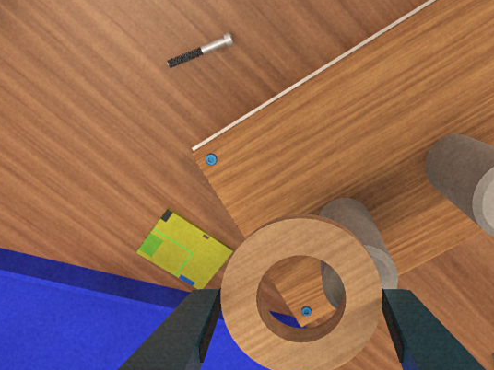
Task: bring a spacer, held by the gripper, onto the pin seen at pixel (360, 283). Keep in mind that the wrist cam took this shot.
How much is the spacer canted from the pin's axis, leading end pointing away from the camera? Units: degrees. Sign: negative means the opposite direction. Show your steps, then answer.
Leading end at (302, 288)
10 mm back along its center line: (301, 297)
If it were straight, that would be at (302, 302)
The difference has a component of 5.5 px towards the camera
At about 3.7 px/mm, that's 5.5 / 3.7 = 1.5 mm
Its tail end leans asin(1.5 / 10) = 9° that way, so its leading end points away from the camera
Answer: 9

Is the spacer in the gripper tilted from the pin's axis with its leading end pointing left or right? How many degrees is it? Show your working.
Leading end at (302, 288)
10 mm back along its center line: (301, 297)
If it were straight, that would be at (302, 302)
The difference has a component of 0.1 px left
At about 3.98 px/mm, that's 0.1 / 3.98 = 0.0 mm
Its tail end leans asin(0.0 / 10) = 0° that way
Answer: 0 degrees

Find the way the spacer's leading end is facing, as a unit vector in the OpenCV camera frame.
[0.03, -0.24, 0.97]

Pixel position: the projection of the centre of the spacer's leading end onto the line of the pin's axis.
(361, 287)

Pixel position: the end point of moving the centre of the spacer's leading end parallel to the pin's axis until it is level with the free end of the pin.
(302, 284)

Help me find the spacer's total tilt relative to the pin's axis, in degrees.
9
